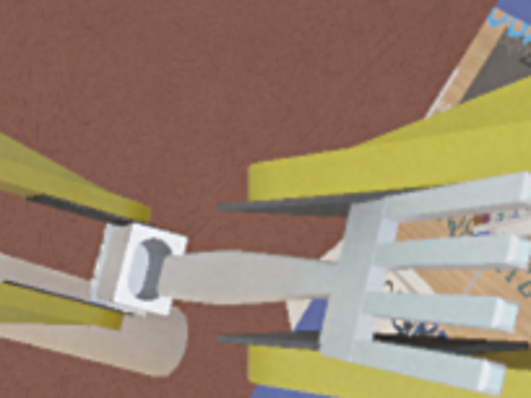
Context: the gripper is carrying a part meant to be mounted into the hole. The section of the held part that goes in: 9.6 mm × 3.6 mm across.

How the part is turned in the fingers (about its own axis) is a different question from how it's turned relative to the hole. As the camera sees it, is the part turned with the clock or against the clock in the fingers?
with
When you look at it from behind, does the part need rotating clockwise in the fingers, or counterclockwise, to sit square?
counterclockwise
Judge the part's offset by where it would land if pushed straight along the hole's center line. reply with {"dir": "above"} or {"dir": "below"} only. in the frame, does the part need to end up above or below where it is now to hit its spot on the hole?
{"dir": "above"}
